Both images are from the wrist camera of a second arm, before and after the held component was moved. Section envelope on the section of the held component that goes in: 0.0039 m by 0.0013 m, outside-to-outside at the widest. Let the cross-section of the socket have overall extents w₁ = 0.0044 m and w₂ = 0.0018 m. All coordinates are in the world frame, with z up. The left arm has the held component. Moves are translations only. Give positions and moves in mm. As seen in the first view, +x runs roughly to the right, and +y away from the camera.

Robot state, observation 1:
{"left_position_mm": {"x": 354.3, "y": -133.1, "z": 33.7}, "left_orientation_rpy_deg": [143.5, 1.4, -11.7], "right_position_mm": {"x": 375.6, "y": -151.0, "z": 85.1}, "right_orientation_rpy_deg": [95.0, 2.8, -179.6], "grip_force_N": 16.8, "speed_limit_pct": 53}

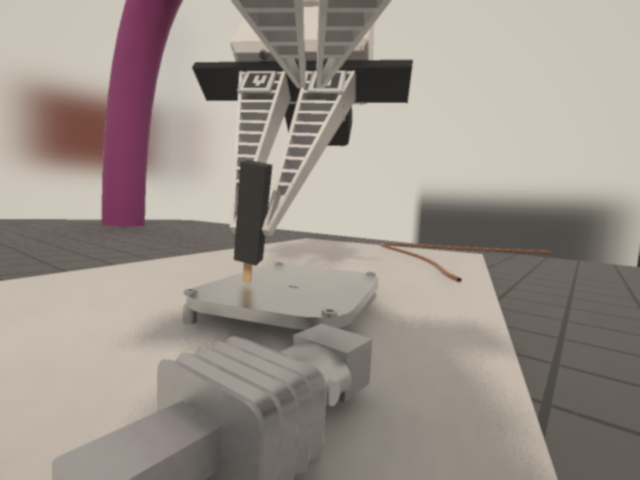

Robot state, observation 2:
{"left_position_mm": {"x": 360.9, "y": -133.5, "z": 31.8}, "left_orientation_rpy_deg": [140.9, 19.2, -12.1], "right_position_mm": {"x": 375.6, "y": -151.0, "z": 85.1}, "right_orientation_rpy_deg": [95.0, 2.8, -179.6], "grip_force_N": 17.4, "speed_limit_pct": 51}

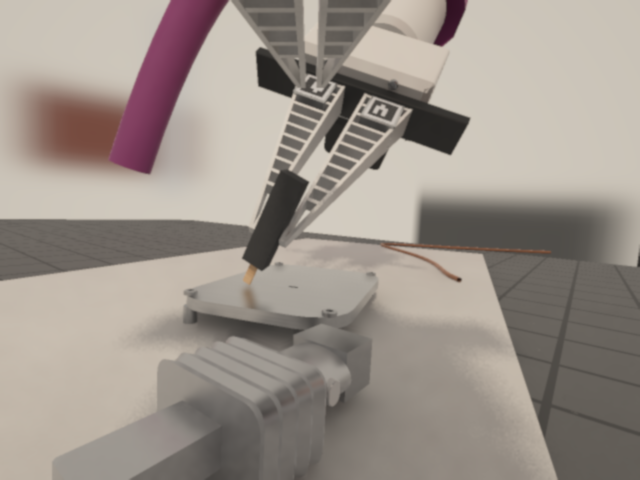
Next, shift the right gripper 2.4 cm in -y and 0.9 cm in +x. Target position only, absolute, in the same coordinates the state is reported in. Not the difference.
{"x": 384.6, "y": -175.0, "z": 85.1}
